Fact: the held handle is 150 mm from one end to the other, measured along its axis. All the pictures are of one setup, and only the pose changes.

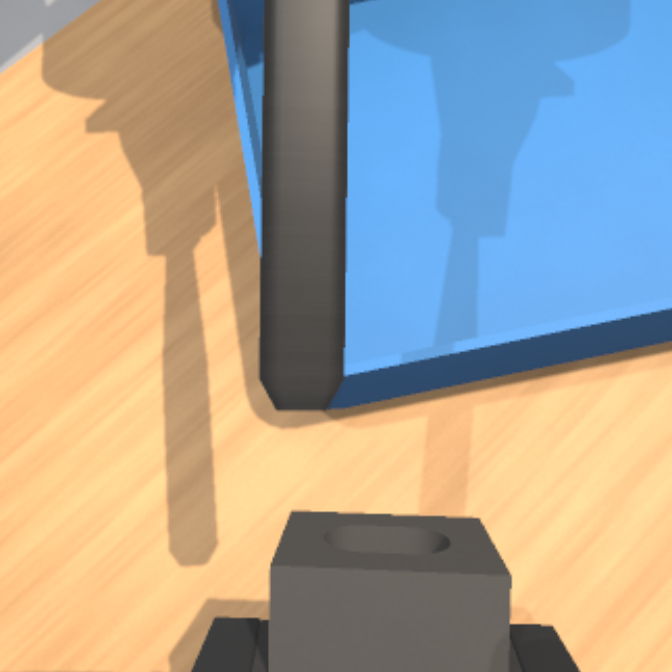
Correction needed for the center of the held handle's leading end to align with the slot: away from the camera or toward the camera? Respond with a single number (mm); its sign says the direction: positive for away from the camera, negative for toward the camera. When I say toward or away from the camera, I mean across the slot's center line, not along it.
+0.3
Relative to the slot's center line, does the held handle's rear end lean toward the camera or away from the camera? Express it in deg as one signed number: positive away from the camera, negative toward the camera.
+2
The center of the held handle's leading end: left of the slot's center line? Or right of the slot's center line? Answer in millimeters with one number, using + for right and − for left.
-11.5
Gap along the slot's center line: 16.6 mm

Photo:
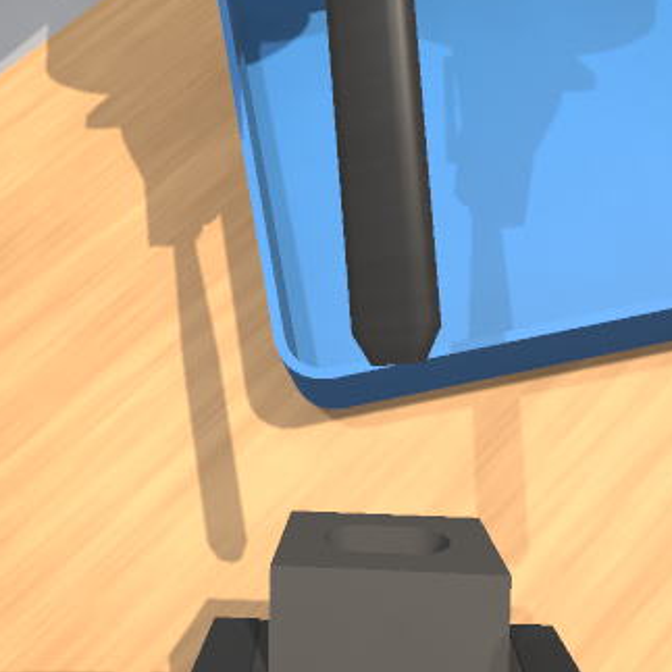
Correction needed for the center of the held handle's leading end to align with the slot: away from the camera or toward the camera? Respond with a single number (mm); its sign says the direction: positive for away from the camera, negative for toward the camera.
+8.6
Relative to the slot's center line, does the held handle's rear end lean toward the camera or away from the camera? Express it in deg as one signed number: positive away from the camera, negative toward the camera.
+4
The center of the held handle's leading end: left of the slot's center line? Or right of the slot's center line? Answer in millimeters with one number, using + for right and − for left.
+0.8
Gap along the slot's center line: 23.4 mm

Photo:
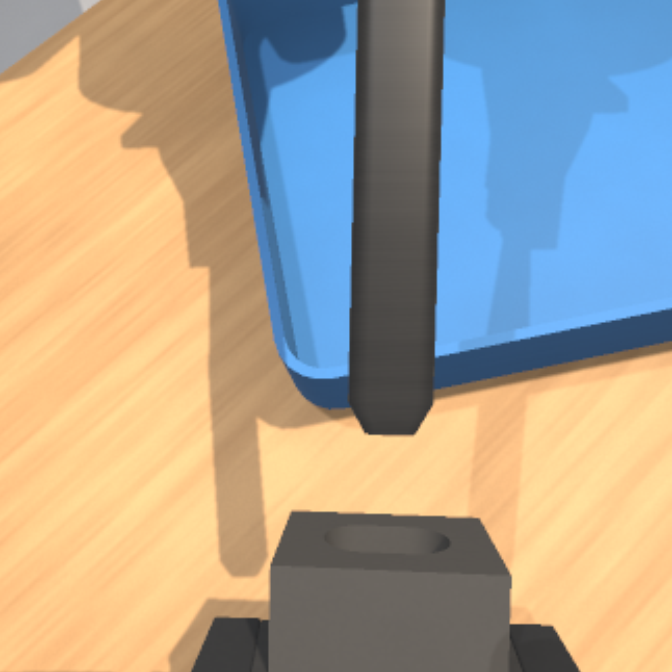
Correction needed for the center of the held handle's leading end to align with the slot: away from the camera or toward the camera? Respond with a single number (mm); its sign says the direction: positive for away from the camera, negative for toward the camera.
0.0
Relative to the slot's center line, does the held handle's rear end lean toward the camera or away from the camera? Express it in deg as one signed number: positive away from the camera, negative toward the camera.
0
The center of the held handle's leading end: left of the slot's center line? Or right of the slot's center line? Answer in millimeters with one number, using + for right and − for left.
0.0
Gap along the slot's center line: 13.8 mm

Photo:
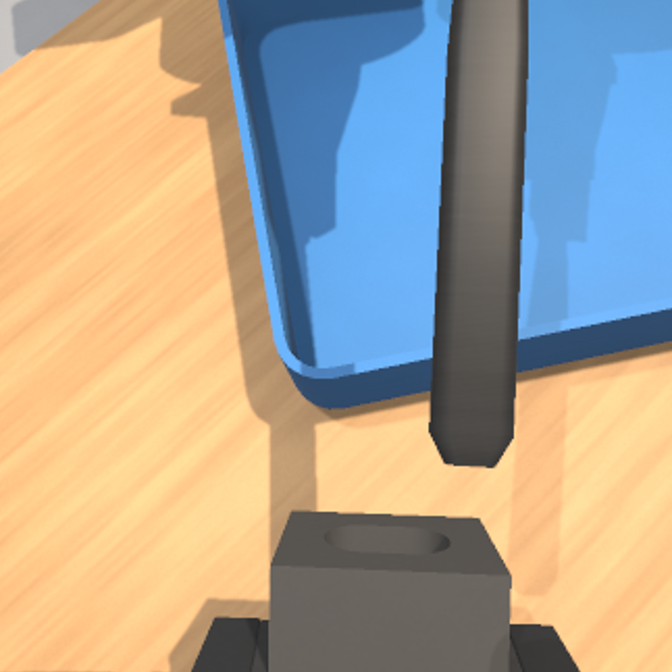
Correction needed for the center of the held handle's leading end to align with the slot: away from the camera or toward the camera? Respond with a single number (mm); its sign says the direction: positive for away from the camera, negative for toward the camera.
-2.3
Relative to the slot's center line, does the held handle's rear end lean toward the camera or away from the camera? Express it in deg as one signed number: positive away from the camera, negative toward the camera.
+6
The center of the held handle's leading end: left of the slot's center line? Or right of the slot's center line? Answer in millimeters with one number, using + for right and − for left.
+10.4
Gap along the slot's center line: 9.7 mm

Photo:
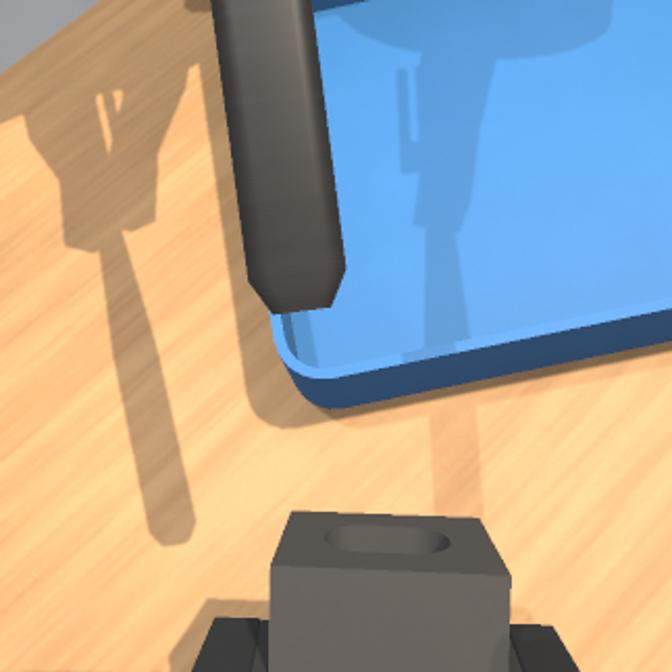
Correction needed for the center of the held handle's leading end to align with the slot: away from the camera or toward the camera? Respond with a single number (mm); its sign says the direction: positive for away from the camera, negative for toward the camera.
+11.5
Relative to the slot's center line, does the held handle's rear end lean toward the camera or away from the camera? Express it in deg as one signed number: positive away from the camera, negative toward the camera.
0
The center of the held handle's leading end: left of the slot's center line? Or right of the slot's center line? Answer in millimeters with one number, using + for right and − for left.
-10.8
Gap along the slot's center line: 29.3 mm

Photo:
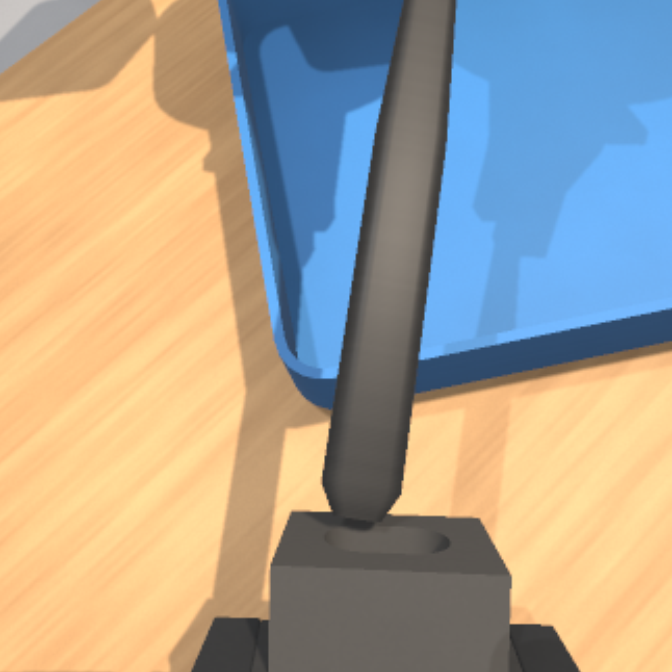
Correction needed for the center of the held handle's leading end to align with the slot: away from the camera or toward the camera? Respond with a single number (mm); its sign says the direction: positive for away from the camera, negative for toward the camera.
-2.2
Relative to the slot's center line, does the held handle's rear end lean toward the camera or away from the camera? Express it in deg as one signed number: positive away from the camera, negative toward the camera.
+14
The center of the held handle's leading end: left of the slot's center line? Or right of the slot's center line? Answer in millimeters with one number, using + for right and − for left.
-4.0
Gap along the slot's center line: 1.8 mm

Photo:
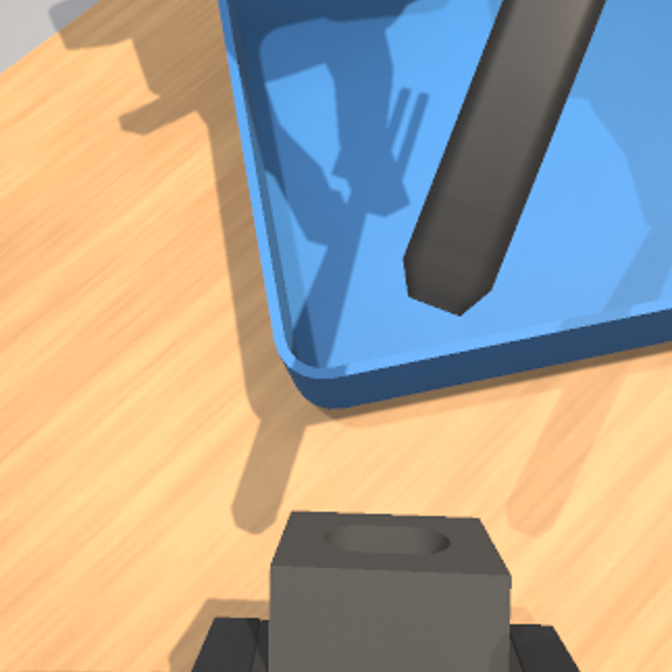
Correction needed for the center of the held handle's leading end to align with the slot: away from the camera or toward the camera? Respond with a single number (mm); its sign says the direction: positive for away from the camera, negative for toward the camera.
+6.4
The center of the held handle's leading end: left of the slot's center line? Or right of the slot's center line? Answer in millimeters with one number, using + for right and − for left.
+5.0
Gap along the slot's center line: 30.3 mm

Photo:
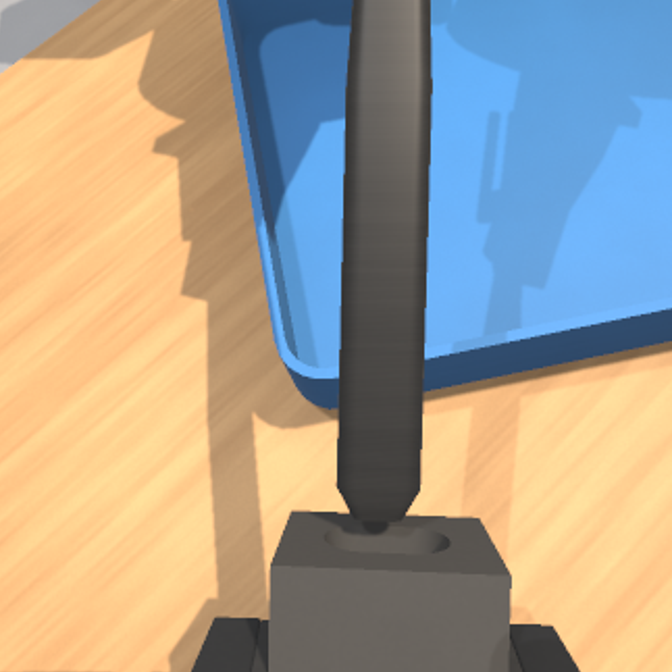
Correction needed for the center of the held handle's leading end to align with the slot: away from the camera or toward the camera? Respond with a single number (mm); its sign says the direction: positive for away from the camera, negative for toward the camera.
-0.9
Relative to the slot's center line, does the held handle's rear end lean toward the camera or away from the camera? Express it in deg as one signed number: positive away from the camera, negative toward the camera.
0
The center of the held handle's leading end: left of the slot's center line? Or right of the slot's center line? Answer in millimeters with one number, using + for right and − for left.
-1.3
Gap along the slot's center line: 2.4 mm
